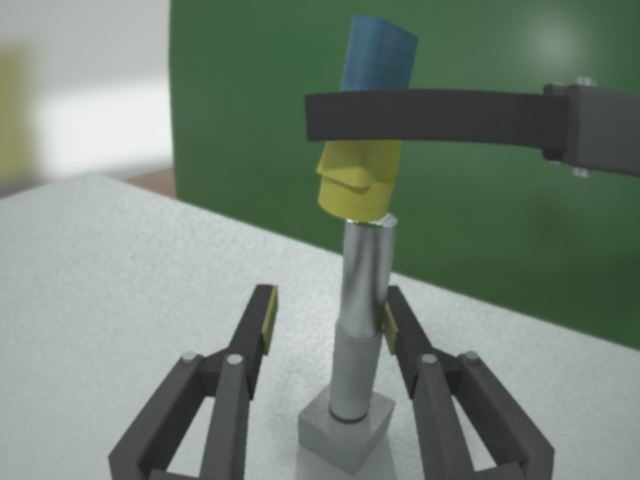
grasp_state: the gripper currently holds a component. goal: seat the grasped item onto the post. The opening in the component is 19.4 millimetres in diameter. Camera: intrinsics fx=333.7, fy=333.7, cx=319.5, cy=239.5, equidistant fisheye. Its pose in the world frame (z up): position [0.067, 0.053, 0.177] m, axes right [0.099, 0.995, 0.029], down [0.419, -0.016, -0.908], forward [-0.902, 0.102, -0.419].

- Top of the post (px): (371, 218)
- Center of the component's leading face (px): (352, 206)
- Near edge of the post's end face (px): (371, 228)
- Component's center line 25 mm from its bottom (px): (368, 132)
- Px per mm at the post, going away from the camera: 1.0
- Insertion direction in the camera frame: [-0.03, 0.91, 0.42]
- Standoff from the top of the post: 5 mm
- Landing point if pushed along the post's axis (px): (351, 221)
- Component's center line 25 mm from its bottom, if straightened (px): (357, 130)
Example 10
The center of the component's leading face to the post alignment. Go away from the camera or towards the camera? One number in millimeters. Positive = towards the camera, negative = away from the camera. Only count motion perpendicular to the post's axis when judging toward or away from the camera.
-5
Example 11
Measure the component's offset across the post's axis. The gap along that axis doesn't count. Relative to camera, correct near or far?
Far
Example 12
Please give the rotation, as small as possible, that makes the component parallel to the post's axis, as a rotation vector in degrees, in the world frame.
[7, -6, 0]
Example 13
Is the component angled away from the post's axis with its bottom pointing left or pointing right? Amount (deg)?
8.1° left
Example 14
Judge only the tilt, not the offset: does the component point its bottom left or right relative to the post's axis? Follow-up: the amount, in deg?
8.1° left
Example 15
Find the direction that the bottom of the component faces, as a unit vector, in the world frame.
[-0.10, -0.12, -0.99]
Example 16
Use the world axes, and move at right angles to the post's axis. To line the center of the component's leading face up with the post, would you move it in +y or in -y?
+y
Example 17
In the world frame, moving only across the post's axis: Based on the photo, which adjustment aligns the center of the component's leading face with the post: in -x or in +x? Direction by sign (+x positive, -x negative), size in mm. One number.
-3
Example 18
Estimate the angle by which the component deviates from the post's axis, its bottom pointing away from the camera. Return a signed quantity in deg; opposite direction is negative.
4.0
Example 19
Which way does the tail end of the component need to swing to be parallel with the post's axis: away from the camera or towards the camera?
Away
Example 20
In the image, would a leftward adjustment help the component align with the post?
No
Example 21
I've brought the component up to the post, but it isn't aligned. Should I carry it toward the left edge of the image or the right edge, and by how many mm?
The right edge, 7 mm
